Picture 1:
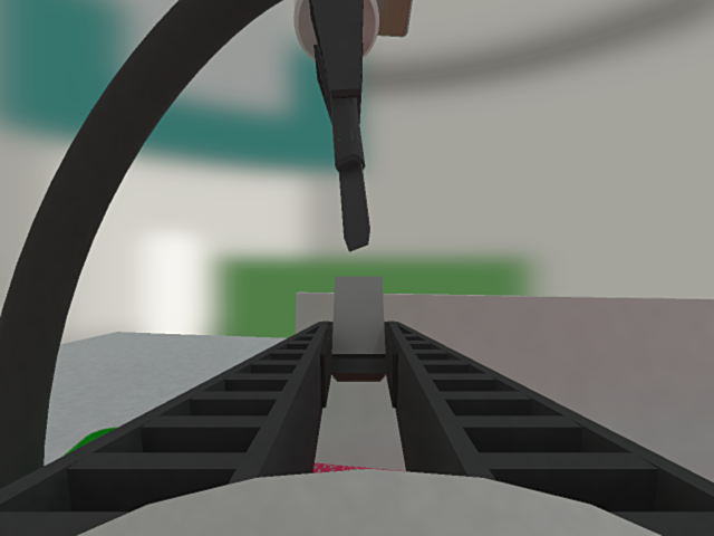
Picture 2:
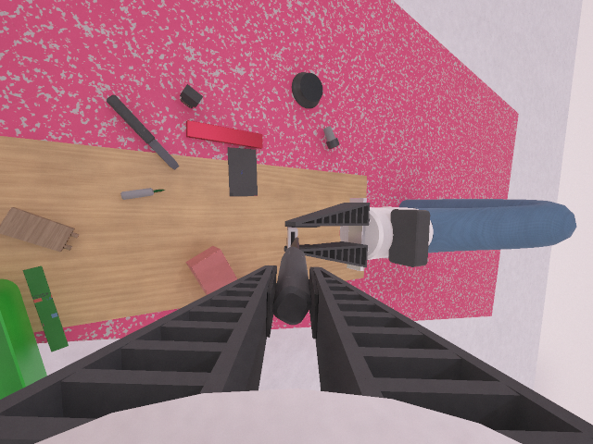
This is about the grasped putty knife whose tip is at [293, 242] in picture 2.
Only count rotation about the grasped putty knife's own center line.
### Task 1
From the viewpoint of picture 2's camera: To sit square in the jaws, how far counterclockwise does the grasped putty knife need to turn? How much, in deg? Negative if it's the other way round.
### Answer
28

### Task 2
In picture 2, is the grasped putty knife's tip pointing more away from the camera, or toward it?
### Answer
Away
